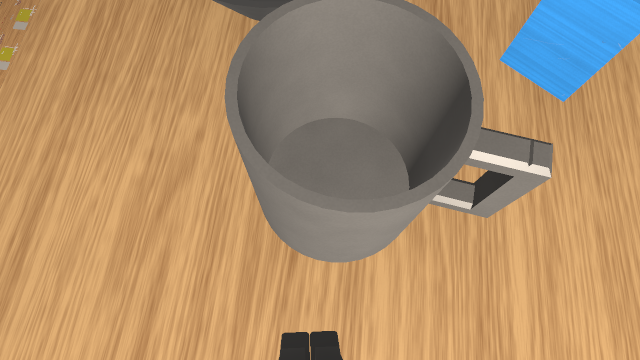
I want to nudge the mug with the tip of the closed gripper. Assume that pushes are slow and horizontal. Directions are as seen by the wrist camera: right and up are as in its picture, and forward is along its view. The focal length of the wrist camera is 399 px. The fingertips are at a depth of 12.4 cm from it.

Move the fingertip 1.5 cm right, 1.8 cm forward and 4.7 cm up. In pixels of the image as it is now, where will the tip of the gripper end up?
(354, 190)

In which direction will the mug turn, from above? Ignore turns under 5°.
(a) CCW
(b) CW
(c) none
c
